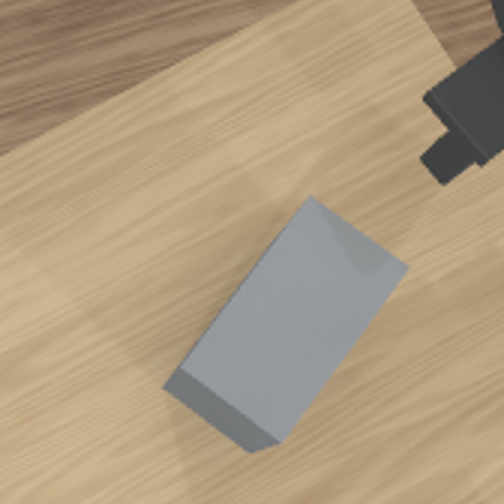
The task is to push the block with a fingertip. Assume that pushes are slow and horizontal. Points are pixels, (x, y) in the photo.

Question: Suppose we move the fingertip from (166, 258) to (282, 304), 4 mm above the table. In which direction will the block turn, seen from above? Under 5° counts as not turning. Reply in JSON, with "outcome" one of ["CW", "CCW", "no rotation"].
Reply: {"outcome": "CW"}
